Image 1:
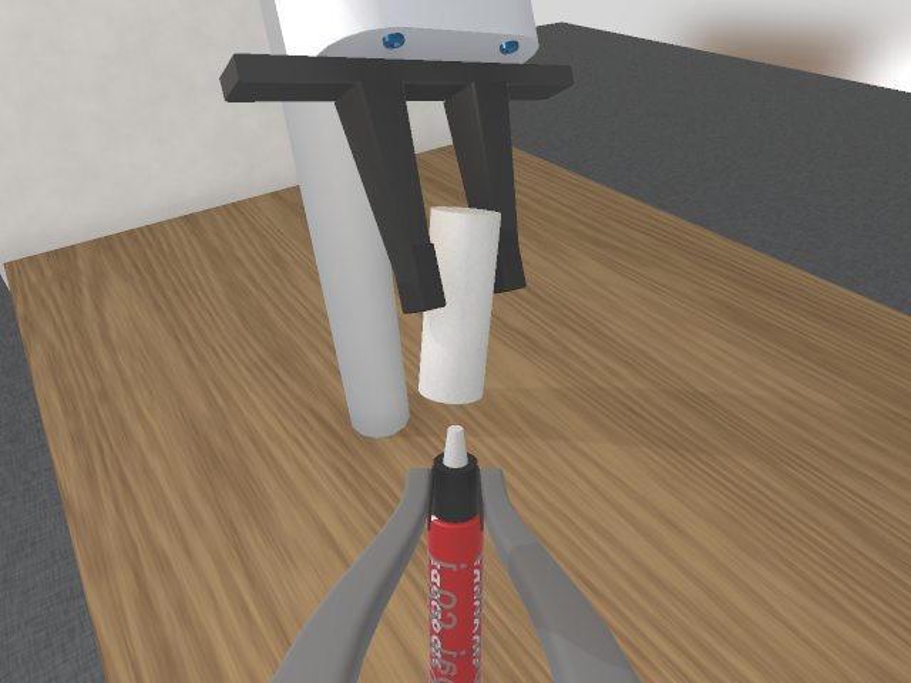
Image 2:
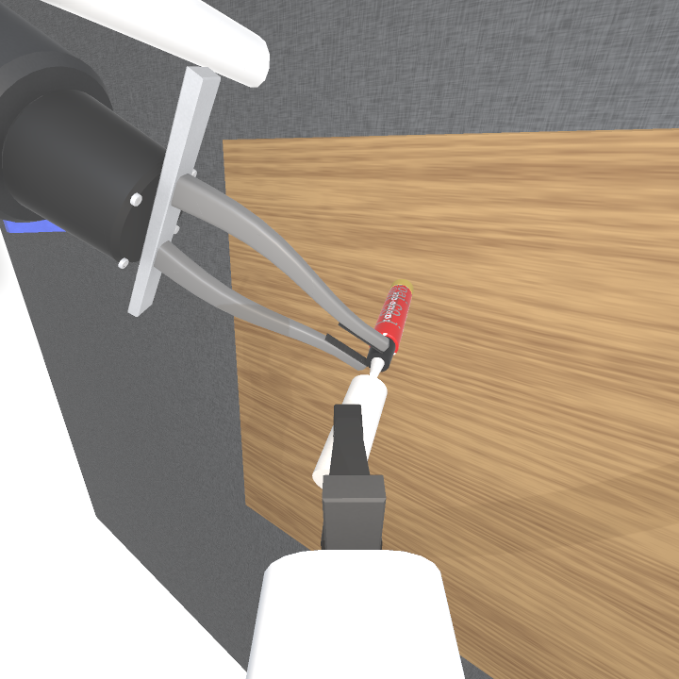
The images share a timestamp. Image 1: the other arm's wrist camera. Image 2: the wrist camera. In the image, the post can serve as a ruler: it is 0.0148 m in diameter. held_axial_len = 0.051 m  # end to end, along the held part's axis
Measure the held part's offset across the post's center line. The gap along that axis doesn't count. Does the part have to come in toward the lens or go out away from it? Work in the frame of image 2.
out
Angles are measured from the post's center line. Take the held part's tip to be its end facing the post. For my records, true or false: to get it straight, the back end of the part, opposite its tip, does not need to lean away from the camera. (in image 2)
True
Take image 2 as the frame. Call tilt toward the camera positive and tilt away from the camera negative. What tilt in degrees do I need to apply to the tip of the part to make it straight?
-5°
